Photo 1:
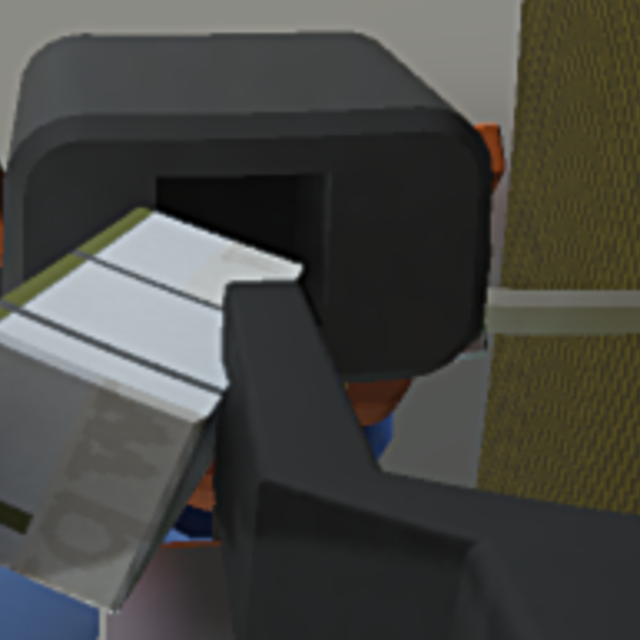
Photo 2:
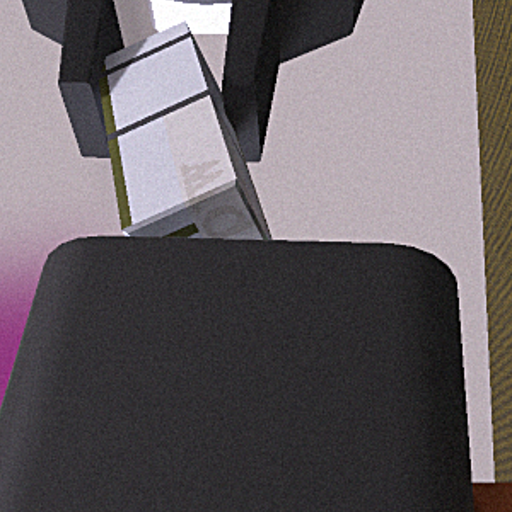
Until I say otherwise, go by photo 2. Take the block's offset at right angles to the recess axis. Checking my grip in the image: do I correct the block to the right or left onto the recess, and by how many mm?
Right, 6.2 mm
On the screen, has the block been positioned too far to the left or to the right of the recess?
It has been positioned too far to the left.
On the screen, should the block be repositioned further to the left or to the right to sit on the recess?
It should be repositioned further to the right.
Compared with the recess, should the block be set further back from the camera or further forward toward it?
Further back
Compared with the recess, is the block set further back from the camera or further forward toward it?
Further forward
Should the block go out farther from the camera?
Yes
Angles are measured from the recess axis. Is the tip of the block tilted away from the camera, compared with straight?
No
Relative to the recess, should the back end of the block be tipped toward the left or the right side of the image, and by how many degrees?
Toward the right side, 15 degrees
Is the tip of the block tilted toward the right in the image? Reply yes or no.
yes
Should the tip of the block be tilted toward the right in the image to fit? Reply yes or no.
no
